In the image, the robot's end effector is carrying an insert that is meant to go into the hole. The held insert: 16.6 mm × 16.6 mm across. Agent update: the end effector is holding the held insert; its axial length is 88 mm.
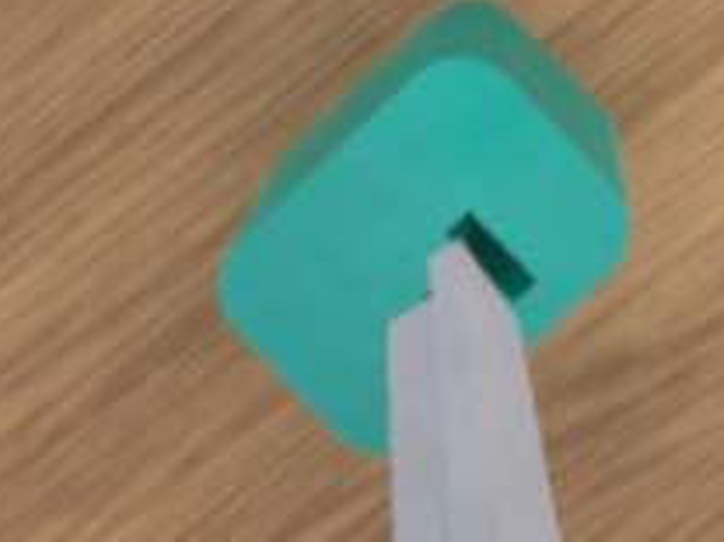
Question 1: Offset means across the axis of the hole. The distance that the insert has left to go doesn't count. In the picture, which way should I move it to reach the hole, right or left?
right

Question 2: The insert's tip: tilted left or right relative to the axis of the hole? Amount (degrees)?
Left, 9.2 degrees

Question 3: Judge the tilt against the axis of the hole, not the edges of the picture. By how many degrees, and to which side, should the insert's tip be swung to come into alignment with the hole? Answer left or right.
9.2 degrees, right

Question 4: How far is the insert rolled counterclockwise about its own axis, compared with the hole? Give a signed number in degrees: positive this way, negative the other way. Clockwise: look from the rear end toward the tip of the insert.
-11.5

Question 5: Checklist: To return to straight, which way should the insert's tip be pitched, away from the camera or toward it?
The tip should be pitched 4.2° away from the camera.

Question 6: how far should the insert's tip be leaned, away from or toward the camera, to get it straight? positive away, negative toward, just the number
+4.2°

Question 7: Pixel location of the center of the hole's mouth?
(468, 277)

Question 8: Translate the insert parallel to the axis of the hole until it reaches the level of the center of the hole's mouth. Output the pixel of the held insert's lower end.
(457, 213)

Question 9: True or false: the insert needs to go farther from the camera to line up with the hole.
True

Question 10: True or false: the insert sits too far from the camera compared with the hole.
False

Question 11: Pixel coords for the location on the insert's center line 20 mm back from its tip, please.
(452, 401)

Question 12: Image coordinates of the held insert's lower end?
(442, 307)
